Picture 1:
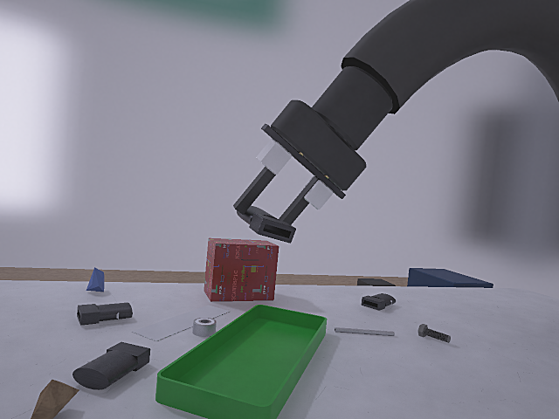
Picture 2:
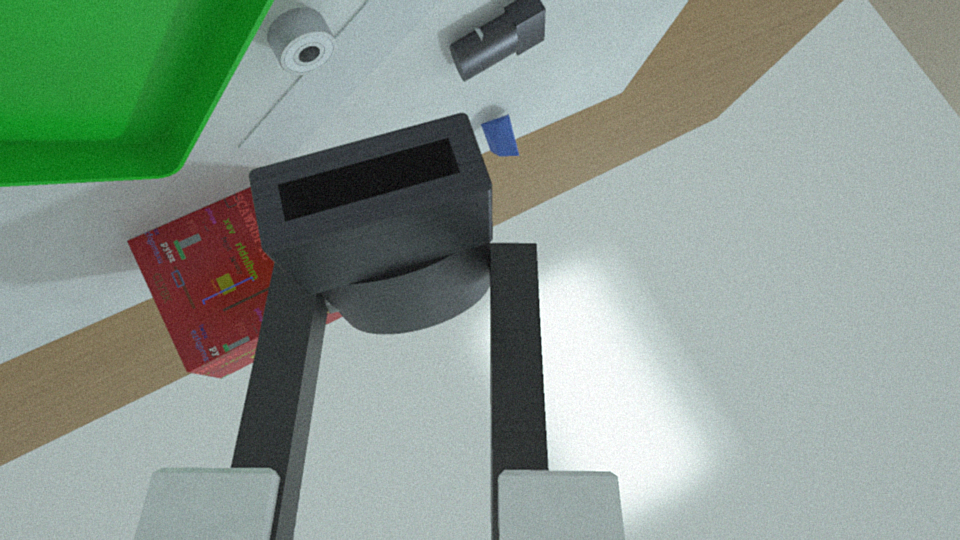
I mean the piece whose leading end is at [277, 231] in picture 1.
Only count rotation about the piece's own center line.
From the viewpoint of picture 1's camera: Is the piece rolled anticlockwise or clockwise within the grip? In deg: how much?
anticlockwise, 17°
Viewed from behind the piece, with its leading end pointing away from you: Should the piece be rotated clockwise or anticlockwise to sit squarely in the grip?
anticlockwise
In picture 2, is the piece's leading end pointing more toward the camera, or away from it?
toward
